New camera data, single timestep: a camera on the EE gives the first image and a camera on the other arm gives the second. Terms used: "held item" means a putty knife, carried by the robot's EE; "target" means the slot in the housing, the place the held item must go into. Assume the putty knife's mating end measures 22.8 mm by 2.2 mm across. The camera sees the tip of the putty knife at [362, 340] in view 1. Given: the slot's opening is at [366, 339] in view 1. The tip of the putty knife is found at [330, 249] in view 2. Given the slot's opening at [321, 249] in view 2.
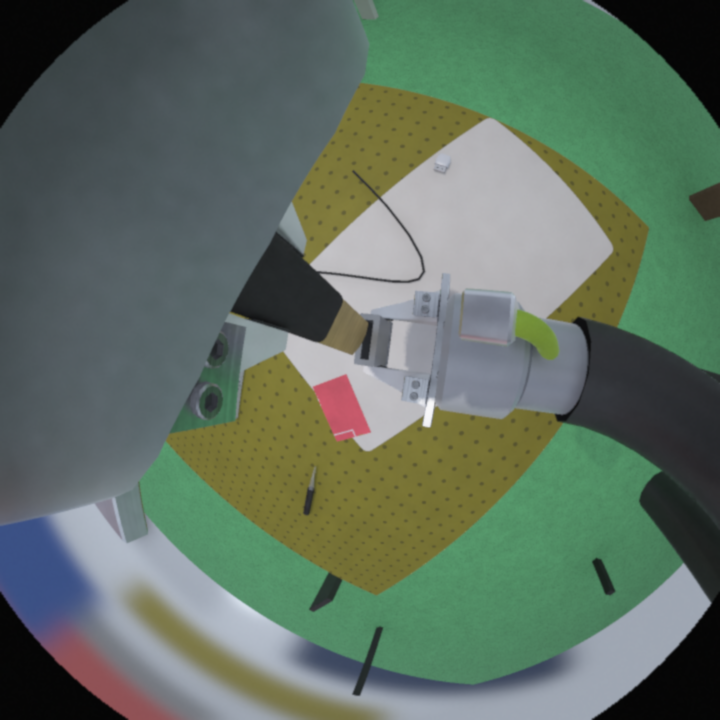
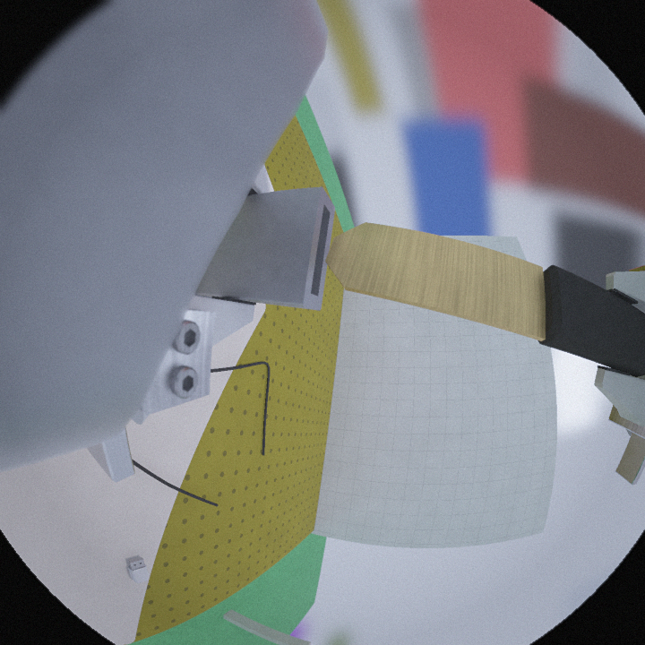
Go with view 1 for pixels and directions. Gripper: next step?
Tilt the putty knife's back end 6 deg down in the image, pivoting on its tip. Roll it 18 deg counterclockwise, as seen from its back end. Shift the putty knife 0.0026 m toward the camera. Then guide it straight in.
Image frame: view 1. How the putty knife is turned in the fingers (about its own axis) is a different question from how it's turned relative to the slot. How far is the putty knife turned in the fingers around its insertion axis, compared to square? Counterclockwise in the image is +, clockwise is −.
-18°
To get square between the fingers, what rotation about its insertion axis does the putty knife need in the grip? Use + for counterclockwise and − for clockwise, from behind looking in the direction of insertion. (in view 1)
18°
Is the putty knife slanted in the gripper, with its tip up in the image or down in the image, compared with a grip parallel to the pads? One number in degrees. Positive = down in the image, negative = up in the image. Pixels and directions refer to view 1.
2
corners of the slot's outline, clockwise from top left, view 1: [365, 319], [373, 320], [368, 360], [360, 359]
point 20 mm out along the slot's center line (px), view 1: [358, 337]
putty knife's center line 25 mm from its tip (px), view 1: [350, 333]
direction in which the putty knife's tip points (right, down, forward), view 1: [0.26, 0.09, 0.96]
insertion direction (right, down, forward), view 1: [0.28, -0.01, 0.96]
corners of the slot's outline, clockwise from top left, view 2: [324, 204], [330, 212], [318, 296], [310, 293]
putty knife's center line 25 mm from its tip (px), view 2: [415, 265]
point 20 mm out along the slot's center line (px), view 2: [391, 254]
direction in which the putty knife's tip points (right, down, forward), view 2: [-0.92, -0.24, 0.32]
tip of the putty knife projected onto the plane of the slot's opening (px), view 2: [324, 249]
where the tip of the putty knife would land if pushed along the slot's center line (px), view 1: [362, 340]
